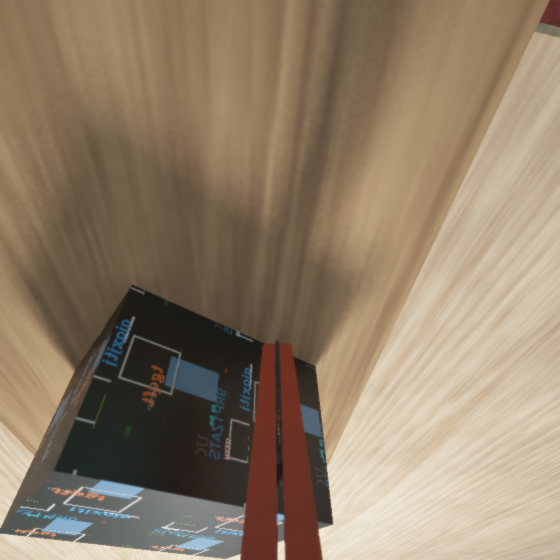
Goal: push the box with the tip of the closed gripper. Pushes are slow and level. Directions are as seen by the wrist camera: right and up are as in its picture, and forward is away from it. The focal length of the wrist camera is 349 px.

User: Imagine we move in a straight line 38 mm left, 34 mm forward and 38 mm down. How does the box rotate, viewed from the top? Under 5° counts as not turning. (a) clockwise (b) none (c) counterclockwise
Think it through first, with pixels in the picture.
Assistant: The push goes from (277, 355) to (195, 421).
In the picture, it goes mostly left.
The center of mass is at (183, 435). Projected to the push's height, it's at (184, 429).
The push's line passes through the center of mass.
Pushing left, through the center of mass, slides it with almost no turn.
Answer: b

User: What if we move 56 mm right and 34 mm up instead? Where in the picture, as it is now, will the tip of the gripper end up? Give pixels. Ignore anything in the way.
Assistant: (431, 262)

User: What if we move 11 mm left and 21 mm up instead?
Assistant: (246, 296)

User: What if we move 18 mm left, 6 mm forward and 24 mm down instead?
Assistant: (229, 414)

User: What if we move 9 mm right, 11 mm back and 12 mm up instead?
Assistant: (303, 326)

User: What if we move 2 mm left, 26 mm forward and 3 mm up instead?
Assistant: (272, 334)

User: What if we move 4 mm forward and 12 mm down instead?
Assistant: (277, 384)

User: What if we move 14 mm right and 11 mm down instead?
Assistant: (315, 386)
